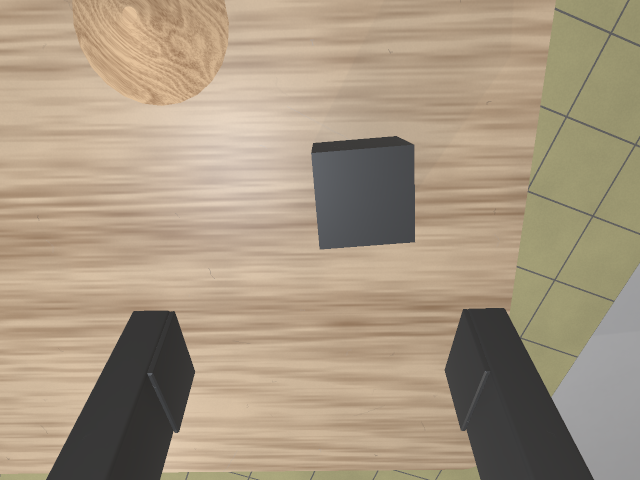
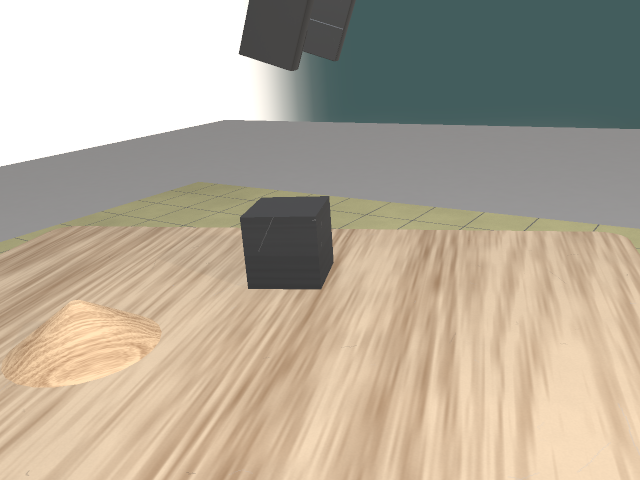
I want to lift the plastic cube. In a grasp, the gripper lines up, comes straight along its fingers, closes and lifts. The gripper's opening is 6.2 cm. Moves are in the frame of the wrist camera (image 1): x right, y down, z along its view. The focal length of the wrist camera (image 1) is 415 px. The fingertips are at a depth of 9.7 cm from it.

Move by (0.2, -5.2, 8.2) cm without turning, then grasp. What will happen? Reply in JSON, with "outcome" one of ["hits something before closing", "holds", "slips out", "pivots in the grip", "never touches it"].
{"outcome": "hits something before closing"}
